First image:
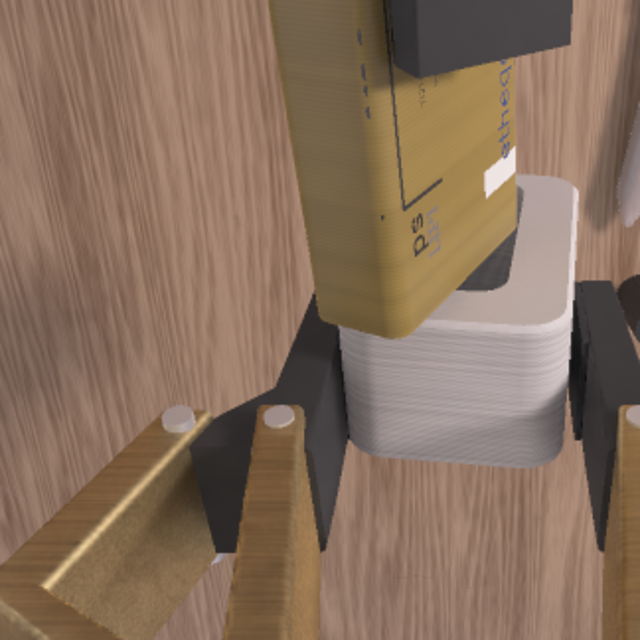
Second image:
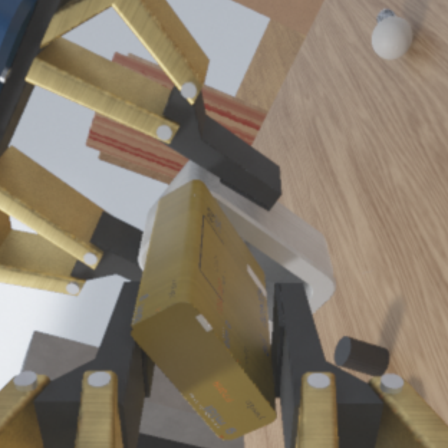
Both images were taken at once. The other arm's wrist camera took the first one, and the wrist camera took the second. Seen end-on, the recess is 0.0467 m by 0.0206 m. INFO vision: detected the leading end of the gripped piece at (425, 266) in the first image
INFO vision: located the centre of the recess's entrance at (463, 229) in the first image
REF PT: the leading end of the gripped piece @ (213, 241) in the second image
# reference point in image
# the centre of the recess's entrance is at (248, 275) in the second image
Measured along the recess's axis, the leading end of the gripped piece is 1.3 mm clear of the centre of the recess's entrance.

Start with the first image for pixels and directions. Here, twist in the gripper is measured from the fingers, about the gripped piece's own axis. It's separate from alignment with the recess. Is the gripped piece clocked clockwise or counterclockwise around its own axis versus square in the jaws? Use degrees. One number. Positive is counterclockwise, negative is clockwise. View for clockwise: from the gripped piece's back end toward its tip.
32
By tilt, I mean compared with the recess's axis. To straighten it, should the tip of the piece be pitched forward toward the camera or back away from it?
The tip should be pitched forward toward the camera.
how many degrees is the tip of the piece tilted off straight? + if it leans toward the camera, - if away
-2°
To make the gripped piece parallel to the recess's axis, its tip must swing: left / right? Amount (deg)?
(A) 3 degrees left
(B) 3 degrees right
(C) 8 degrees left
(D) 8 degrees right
A
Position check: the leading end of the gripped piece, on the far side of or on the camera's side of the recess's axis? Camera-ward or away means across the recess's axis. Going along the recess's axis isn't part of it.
camera's side
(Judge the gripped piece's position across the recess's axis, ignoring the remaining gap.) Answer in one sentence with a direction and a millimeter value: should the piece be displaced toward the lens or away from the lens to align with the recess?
It should be displaced 17.3 mm away from the lens.
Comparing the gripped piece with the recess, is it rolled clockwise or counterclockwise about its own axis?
clockwise
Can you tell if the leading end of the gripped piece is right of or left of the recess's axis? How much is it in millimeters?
6.9 mm left
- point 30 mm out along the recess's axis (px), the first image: (462, 71)
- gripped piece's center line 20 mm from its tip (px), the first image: (416, 158)
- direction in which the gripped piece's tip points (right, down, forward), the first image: [0.04, 0.84, 0.54]
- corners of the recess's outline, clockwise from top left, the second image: (212, 217), (319, 291), (279, 327), (174, 259)
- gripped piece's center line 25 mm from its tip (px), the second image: (211, 282)
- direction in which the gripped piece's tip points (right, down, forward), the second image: [0.00, -0.56, 0.83]
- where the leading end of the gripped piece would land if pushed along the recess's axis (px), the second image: (213, 239)
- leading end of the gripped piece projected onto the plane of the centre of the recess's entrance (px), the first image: (425, 273)
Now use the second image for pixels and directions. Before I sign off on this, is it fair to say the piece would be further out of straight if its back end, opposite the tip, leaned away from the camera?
No
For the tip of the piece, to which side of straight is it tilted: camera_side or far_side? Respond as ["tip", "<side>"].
["tip", "far_side"]
